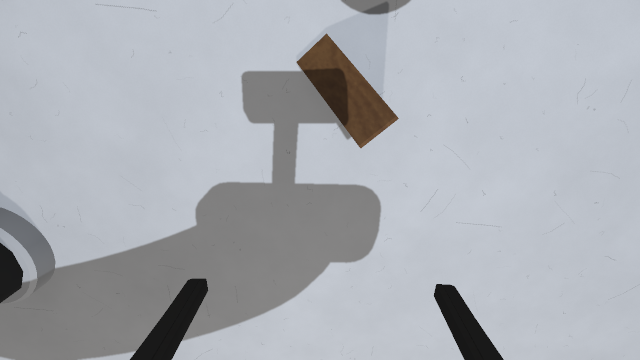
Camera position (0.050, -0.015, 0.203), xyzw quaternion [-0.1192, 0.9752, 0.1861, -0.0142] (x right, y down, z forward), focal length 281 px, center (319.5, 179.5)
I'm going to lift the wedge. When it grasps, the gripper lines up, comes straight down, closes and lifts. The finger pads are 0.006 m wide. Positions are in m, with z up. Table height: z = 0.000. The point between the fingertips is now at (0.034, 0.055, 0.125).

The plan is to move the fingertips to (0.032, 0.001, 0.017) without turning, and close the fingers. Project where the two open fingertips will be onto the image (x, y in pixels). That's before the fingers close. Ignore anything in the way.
(282, 100) and (407, 102)

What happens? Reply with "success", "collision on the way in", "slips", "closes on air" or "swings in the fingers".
success

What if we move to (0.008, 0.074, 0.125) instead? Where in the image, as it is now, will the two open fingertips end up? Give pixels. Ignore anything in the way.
(269, 336) and (477, 341)

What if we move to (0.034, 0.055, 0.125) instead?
(206, 283) and (433, 289)

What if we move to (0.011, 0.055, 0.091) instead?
(283, 242) and (453, 246)

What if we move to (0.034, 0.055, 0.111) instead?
(221, 259) and (421, 263)

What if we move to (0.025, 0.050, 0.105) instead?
(248, 245) and (441, 249)

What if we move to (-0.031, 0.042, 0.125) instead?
(393, 292) and (621, 297)

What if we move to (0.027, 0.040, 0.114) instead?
(239, 237) and (455, 242)

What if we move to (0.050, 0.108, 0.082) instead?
(200, 296) and (342, 299)
